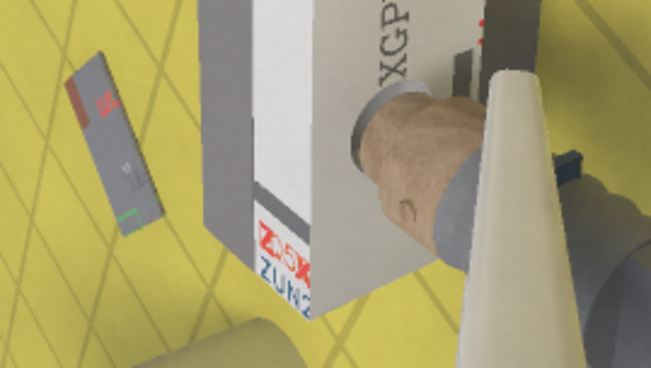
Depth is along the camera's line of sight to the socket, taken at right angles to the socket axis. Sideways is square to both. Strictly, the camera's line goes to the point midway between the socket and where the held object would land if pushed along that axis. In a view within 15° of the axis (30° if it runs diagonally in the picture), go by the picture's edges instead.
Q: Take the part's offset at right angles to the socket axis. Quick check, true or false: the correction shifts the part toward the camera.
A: False
